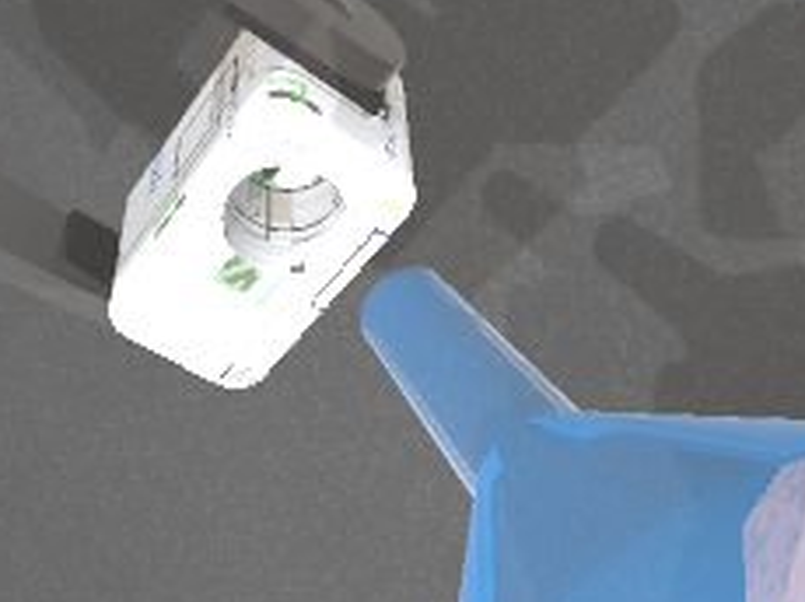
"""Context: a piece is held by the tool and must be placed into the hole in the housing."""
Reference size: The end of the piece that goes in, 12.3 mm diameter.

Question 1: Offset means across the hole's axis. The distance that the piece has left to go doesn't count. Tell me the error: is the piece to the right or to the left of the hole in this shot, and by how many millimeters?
To the right, 13.1 millimeters

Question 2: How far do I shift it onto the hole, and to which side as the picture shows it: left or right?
13.1 mm to the left

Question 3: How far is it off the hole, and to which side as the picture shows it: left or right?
13.1 mm to the right

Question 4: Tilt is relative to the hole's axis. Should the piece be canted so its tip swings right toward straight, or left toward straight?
Right

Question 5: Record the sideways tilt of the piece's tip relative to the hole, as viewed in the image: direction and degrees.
Left, 21°

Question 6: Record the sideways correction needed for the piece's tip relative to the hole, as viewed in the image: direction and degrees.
Right, 21°

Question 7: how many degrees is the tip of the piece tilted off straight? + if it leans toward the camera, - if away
-5°

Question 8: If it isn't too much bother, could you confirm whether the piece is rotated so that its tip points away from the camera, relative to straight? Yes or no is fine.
Yes

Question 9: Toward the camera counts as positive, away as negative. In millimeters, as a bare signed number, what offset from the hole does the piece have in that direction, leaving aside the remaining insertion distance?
5.9
